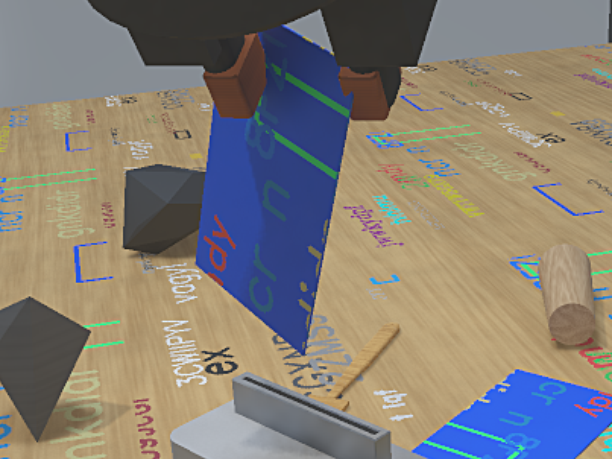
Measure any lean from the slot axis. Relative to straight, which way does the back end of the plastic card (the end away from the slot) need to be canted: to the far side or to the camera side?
Far side

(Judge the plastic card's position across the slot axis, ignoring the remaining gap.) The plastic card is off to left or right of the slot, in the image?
Left

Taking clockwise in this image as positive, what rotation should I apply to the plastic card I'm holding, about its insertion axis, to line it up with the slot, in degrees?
-5°

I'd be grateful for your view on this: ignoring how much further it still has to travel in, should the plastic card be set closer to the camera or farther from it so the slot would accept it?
closer

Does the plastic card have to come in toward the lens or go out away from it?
in

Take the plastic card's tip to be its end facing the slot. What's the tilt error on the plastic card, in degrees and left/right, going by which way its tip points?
12° left

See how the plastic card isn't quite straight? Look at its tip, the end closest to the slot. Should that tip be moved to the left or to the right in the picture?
Right

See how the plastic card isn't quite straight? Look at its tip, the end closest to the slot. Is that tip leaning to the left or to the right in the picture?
Left

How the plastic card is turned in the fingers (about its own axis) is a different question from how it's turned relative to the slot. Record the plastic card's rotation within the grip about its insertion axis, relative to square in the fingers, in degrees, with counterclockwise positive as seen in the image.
-30°

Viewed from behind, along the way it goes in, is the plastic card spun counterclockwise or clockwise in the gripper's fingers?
clockwise

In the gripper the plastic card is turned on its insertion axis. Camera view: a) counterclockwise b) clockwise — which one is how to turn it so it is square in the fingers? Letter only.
a
